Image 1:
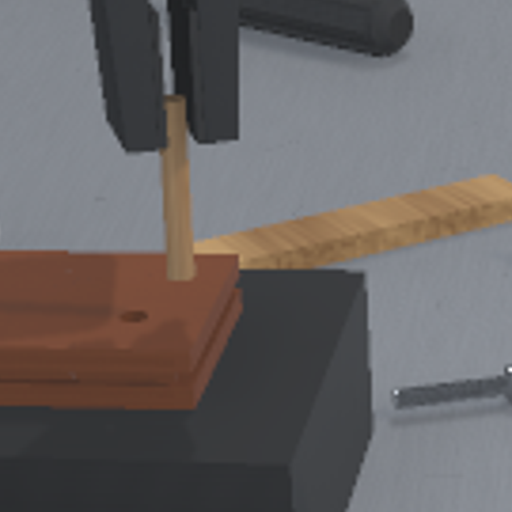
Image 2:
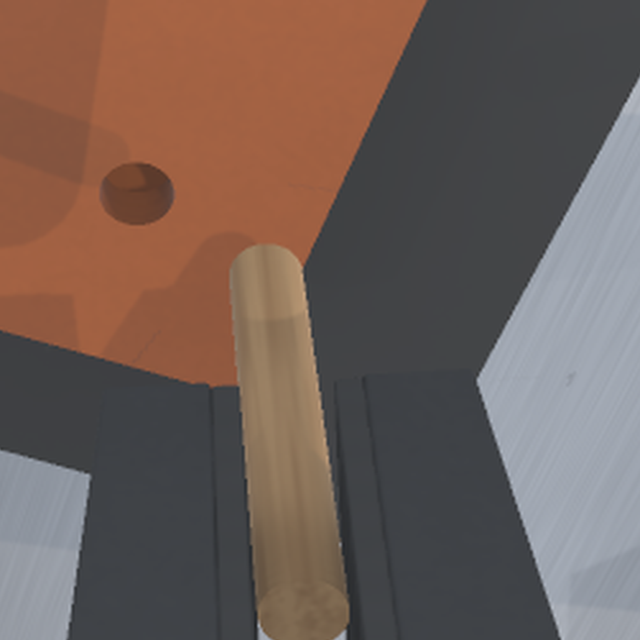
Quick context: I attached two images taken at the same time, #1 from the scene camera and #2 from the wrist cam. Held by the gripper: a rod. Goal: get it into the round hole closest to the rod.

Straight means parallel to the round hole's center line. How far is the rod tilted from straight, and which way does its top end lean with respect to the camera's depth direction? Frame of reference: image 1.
2 degrees, top end away from the camera
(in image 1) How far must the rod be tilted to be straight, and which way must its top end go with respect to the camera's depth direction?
2 degrees, top end toward the camera
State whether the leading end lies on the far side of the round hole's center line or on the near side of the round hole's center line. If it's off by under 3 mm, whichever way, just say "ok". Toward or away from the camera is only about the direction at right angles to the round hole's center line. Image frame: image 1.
ok
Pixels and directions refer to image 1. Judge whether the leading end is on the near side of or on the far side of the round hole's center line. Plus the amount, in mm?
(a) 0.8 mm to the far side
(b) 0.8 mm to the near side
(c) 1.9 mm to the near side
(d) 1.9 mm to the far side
b
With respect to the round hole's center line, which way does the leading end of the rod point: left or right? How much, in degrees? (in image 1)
left, 1°
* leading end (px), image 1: x=181, y=276
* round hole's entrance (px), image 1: x=133, y=316
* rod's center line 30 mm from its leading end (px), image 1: x=171, y=104
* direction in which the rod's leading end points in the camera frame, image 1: [0.05, 0.95, 0.29]
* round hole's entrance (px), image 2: x=136, y=194
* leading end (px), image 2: x=265, y=274
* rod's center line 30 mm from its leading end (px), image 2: x=302, y=600
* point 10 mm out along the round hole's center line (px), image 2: x=135, y=282
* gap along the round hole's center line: 6.9 mm
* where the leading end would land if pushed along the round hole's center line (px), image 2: x=261, y=213
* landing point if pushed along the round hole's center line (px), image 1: x=183, y=314
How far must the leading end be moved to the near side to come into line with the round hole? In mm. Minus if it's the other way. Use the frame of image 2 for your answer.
1.8
